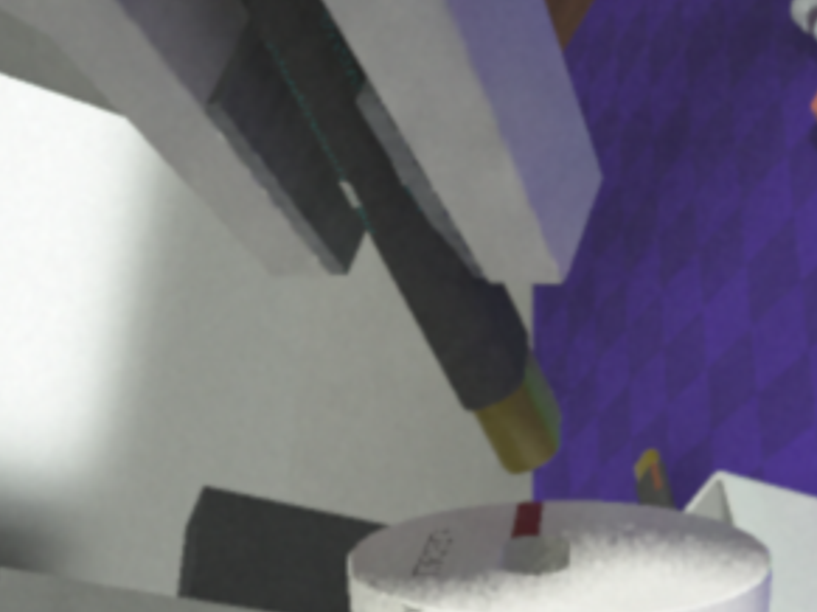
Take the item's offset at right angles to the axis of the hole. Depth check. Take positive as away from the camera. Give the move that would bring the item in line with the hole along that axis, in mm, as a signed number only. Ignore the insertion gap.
-2
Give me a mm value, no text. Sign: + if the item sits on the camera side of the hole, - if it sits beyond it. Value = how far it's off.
-2
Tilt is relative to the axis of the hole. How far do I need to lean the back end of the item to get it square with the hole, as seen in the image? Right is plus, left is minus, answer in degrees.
25°
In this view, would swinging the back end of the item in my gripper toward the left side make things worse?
Yes
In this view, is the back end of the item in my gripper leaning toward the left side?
Yes
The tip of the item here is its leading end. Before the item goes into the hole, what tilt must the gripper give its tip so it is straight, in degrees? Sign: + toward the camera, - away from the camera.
+14°
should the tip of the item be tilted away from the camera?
no
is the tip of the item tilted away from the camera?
yes
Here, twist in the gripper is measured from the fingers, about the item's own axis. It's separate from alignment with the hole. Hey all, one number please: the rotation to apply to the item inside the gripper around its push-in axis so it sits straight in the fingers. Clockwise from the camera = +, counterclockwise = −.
25°
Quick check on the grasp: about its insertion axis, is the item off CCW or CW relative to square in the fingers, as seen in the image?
CCW
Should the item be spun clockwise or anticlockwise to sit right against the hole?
anticlockwise
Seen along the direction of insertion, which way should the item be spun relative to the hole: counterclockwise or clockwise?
It should be spun counterclockwise.
